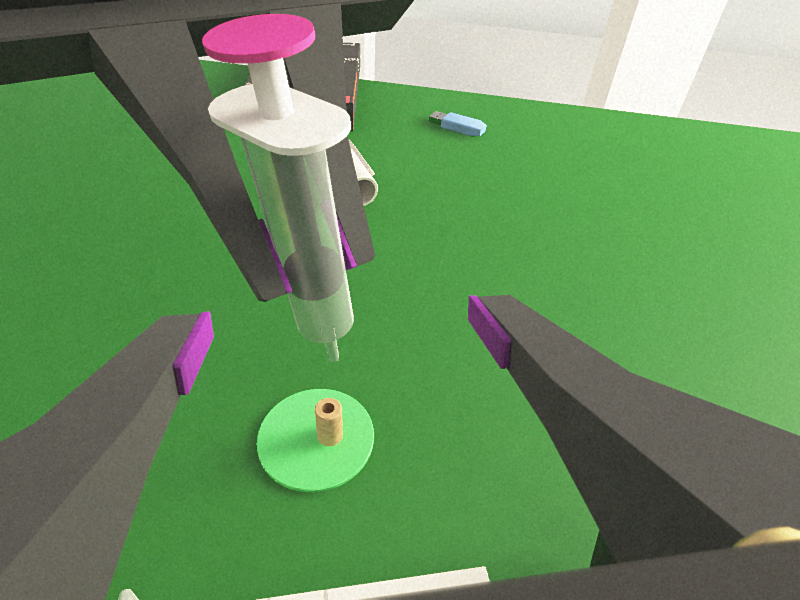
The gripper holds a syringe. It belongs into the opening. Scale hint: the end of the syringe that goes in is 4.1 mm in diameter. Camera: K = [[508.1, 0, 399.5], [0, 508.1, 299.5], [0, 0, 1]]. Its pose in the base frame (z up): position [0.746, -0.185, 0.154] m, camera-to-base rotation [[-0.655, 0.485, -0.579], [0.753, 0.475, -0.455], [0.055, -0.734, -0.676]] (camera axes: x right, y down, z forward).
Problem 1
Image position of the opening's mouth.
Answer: [328, 408]
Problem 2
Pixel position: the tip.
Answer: [334, 358]
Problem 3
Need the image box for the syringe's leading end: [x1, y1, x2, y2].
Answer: [329, 354, 339, 362]
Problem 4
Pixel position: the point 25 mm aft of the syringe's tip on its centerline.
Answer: [321, 304]
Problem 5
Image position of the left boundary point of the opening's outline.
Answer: [321, 408]
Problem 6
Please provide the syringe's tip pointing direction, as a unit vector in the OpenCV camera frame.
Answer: [0.05, 0.69, 0.72]
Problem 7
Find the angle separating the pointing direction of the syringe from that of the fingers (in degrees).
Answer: 44
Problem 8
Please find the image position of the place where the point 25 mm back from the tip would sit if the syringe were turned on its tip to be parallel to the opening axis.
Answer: [331, 300]
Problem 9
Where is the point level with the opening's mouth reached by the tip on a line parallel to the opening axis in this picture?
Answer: [336, 405]
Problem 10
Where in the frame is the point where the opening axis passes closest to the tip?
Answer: [324, 361]
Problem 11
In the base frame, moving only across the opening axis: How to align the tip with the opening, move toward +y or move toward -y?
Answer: -y
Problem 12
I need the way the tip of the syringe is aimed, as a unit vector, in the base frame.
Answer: [-0.12, 0.03, -0.99]
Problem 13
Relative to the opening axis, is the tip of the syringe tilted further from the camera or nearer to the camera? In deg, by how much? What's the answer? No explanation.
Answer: 3° further
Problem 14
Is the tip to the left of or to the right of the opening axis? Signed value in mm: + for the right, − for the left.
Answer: 3.0
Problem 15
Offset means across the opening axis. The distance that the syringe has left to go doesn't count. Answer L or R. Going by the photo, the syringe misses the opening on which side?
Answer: R
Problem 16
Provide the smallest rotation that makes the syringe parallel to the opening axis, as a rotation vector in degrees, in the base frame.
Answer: [-2, -7, 0]
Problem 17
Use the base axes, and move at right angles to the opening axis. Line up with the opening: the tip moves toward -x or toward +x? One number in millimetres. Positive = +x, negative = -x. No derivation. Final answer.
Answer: 2.8
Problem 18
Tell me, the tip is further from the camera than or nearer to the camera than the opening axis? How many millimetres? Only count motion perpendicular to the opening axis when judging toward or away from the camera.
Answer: 0.9 mm further
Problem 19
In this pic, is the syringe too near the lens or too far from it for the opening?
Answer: Too far
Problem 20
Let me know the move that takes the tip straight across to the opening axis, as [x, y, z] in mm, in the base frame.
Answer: [2.8, -1.2, 0.0]
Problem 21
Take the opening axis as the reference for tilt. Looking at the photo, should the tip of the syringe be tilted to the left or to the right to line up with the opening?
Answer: To the left.
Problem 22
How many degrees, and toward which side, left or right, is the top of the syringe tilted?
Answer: 6 degrees, left
